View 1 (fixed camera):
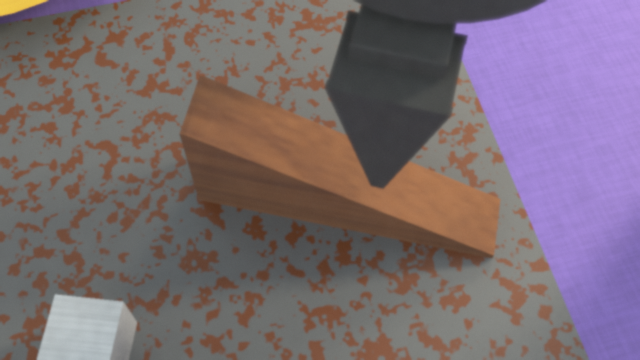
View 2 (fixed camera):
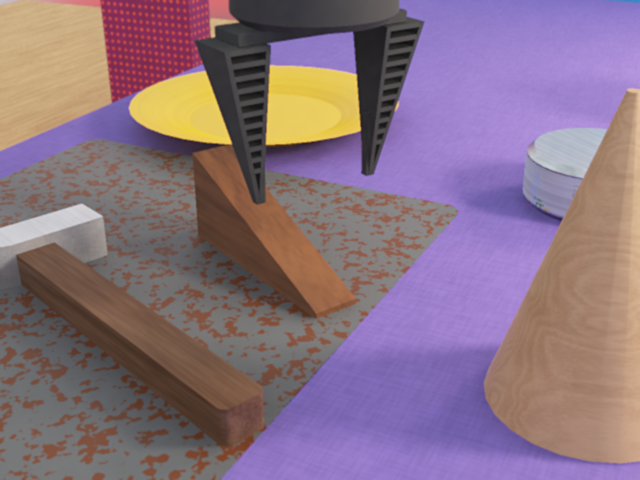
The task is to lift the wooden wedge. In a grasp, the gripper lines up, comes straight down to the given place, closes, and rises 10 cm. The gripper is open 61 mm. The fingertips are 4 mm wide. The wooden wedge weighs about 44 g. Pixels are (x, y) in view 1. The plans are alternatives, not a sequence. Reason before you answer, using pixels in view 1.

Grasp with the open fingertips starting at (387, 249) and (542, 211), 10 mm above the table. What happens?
Way in: clear.
The fingers overlap it by 4 mm from their tips.
They only catch its edge, so the first finger pushes it aside.
Answer: A finger catches its edge, and pushes it aside.

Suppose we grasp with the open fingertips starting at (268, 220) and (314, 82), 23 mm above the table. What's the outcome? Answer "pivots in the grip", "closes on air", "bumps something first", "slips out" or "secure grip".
Way in: clear.
The fingers overlap it by 15 mm from their tips.
Width at the pads: 23 mm
Once gripped, the pads press on it head-on.
Weight: about 44 g
Center of mass: (306, 172), 7 mm horizontally from the middle of where it's gripped
The pads can hold that.
Answer: secure grip

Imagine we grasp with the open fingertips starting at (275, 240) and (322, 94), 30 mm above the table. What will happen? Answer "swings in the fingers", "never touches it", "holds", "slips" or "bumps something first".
Way in: clear.
The fingers overlap it by 6 mm from their tips.
Width at the pads: 23 mm
Once gripped, the pads press on it head-on.
Weight: about 44 g
Center of mass: (306, 172), 2 mm horizontally from the middle of where it's gripped
The pads can hold that.
Answer: holds

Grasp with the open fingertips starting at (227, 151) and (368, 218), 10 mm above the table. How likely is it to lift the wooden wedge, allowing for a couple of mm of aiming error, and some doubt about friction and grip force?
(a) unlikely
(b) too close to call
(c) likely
Way in: a finger hits the wooden wedge at (201, 93).
Answer: a

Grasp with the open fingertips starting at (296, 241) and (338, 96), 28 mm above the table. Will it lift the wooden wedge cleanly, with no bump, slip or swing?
Way in: clear.
The fingers overlap it by 5 mm from their tips.
Width at the pads: 23 mm
Once gripped, the pads press on it head-on.
Weight: about 44 g
Center of mass: (306, 172), 5 mm horizontally from the middle of where it's gripped
The pads can hold that.
Answer: Yes
